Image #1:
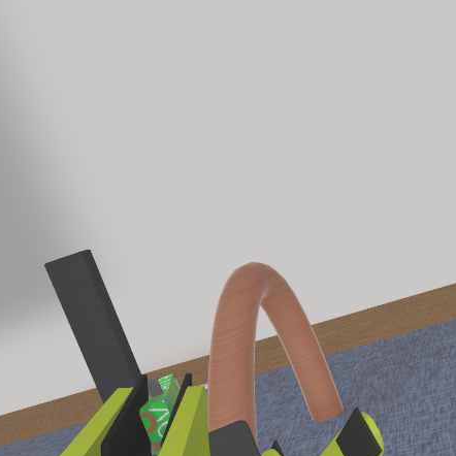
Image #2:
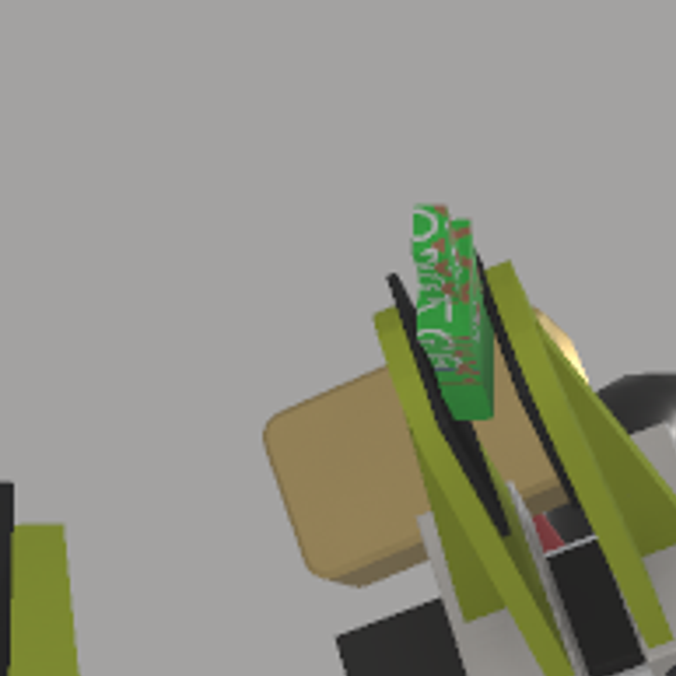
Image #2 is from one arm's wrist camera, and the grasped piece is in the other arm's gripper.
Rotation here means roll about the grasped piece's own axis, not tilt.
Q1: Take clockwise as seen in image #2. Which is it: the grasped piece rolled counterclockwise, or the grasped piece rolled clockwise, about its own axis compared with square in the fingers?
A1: Clockwise
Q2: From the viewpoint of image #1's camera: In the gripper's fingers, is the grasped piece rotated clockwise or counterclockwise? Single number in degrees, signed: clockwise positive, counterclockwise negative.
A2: -19
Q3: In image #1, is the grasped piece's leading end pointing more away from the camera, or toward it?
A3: Away
